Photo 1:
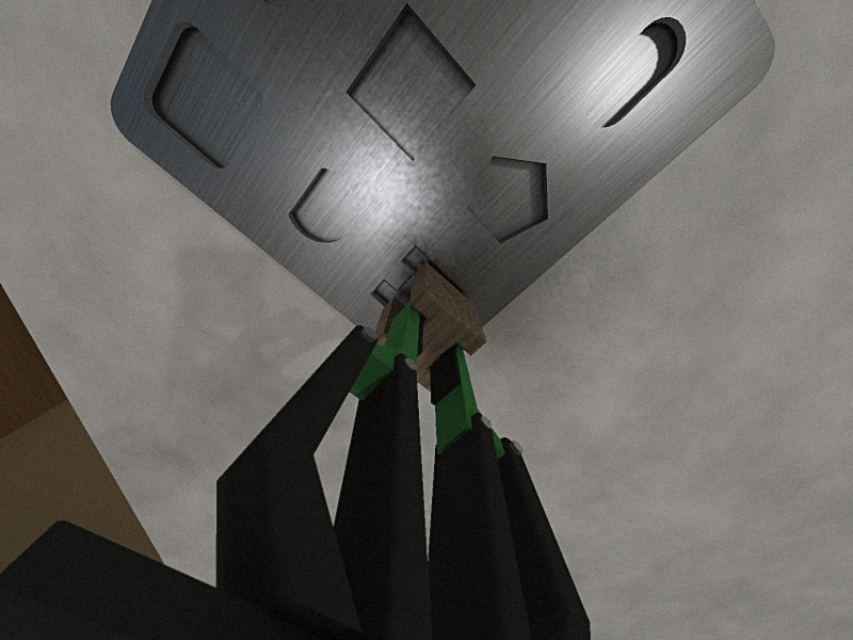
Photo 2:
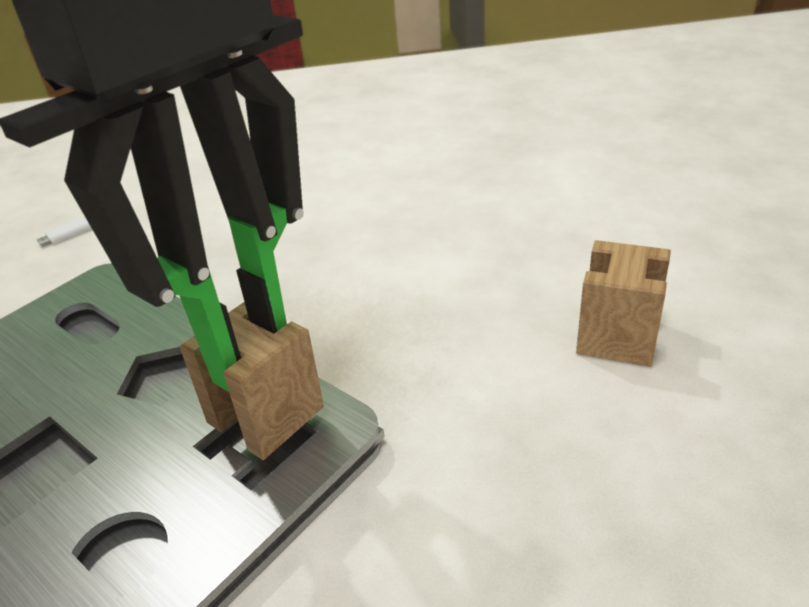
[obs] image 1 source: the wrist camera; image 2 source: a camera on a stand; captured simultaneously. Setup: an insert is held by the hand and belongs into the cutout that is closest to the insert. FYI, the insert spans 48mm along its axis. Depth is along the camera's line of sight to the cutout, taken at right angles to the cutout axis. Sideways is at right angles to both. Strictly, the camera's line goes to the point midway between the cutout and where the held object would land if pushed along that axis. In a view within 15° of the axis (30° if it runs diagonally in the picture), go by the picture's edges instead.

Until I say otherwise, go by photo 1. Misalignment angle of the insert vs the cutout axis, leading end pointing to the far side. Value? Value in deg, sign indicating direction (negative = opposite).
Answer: -1

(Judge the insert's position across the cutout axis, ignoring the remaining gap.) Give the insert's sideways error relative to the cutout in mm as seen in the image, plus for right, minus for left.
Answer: +7 mm

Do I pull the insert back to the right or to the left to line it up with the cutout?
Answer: left

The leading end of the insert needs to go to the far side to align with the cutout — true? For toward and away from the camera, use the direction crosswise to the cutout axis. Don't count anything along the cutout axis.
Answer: No

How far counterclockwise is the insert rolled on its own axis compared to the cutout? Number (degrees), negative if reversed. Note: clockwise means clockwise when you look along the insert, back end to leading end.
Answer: 1

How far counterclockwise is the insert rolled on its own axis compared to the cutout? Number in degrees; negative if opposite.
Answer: 1
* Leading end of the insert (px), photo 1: (428, 305)
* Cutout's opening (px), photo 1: (417, 293)
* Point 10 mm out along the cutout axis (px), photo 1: (416, 299)
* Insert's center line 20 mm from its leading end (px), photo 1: (428, 319)
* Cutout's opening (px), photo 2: (255, 438)
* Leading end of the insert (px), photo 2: (266, 416)
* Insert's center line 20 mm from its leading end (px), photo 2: (257, 384)
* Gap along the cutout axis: 6 mm
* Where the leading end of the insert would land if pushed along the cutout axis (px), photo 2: (269, 426)
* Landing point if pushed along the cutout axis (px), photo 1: (428, 302)

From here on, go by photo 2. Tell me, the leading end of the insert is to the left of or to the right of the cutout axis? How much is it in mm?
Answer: 7 mm right

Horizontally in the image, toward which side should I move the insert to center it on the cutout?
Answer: The left.
